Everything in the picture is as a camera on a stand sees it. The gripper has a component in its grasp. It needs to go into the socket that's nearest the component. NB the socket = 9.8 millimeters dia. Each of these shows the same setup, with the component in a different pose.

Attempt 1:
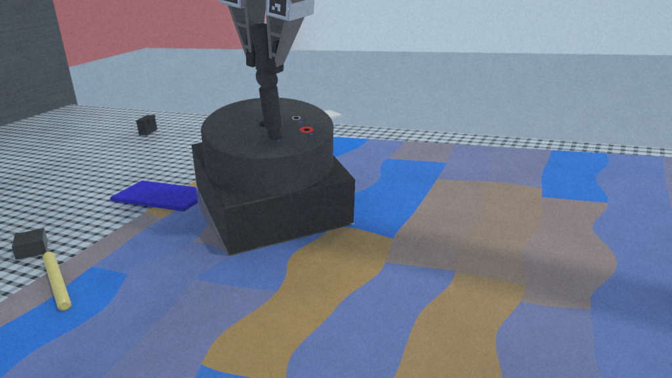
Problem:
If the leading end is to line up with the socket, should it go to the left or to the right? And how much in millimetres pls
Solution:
0.3 mm left

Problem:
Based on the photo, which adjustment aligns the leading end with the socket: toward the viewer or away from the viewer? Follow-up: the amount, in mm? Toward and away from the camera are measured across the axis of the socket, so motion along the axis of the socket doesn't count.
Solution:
5.4 mm away

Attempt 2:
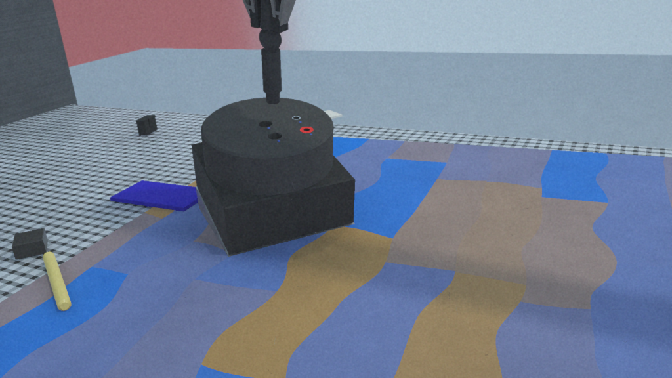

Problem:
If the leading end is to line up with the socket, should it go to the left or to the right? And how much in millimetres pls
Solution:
0.0 mm

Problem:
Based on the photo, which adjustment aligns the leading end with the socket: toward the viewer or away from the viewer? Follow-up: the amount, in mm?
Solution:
0.0 mm

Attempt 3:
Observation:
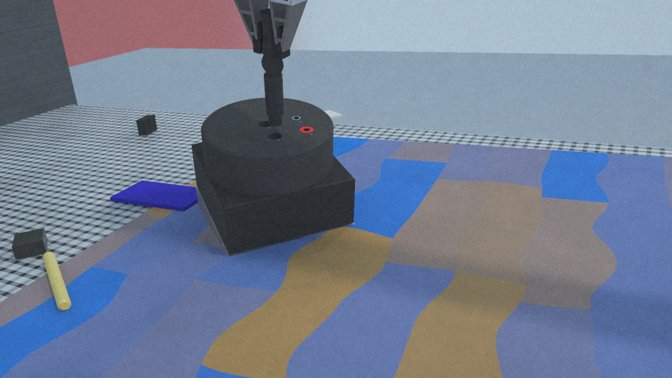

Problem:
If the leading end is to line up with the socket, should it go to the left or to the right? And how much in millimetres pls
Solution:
1.1 mm left

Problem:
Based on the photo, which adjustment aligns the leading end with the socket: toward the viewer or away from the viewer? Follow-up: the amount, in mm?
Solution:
1.0 mm away

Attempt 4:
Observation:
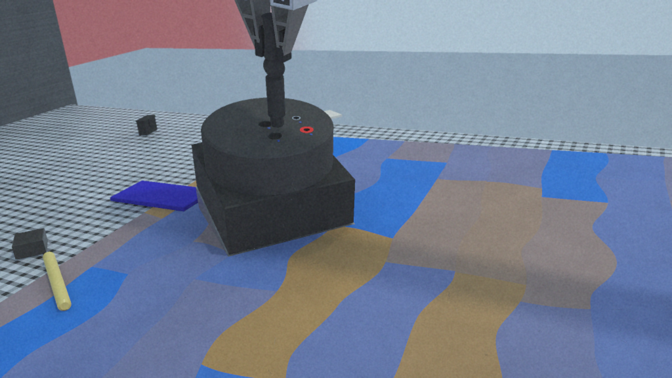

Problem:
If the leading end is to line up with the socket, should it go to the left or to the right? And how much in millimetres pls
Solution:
2.3 mm left

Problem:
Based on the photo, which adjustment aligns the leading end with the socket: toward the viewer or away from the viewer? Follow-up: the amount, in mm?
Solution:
5.0 mm toward

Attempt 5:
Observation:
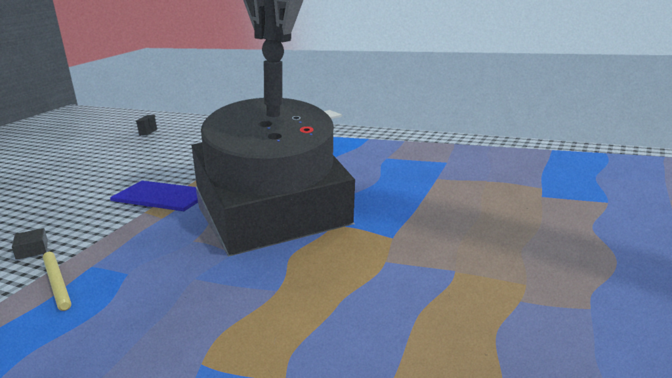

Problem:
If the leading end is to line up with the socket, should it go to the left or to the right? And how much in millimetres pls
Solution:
0.2 mm right

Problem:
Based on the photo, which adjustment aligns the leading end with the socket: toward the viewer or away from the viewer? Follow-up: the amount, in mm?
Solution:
4.2 mm away

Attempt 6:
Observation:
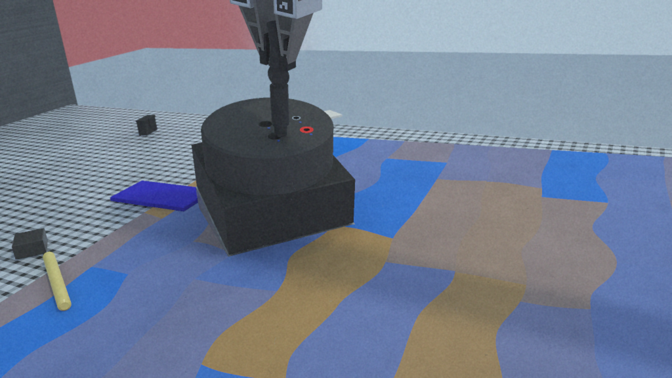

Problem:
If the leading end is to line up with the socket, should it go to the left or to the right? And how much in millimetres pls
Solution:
4.5 mm left

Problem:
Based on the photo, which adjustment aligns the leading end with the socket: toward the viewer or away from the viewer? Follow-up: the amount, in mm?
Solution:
3.3 mm away

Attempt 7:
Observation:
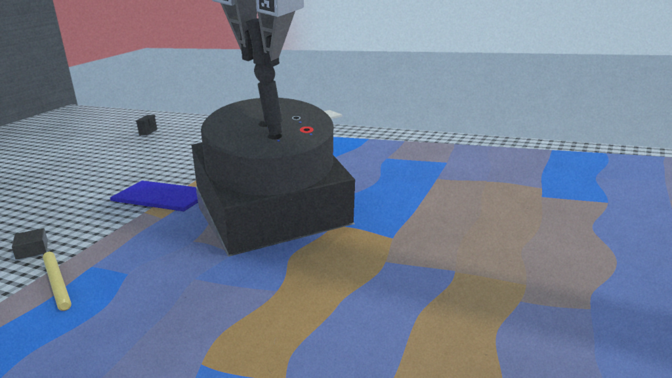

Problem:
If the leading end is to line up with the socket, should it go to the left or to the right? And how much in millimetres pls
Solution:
0.8 mm left

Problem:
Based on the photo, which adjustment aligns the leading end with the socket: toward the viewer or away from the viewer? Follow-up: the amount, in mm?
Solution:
1.1 mm toward

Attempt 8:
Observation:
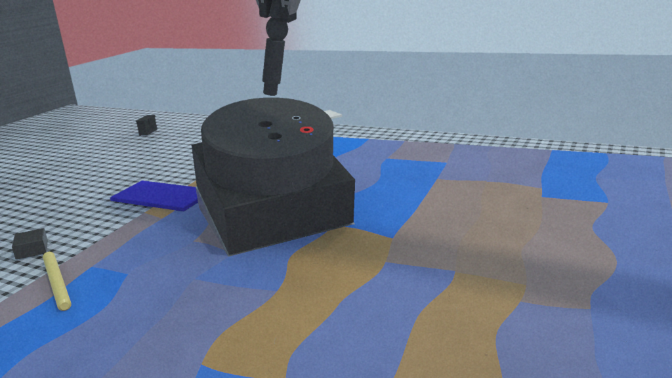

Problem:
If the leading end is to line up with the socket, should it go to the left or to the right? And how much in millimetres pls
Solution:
1.8 mm right

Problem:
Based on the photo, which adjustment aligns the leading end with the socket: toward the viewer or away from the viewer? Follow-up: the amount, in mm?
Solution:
3.4 mm toward
